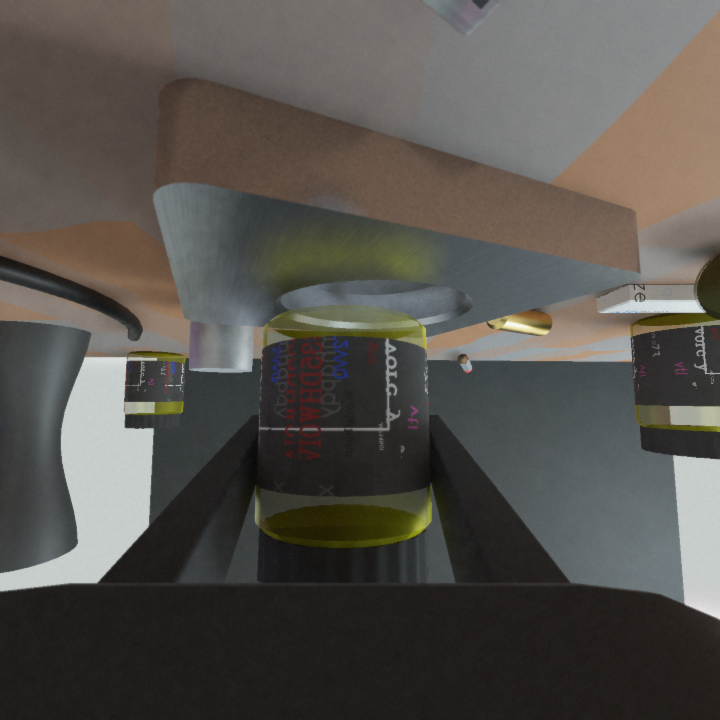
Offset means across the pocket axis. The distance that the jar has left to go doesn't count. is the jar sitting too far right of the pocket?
no
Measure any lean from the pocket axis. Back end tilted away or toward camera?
toward
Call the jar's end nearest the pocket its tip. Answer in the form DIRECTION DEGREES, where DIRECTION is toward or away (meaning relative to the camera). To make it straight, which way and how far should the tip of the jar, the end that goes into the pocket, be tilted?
toward 4
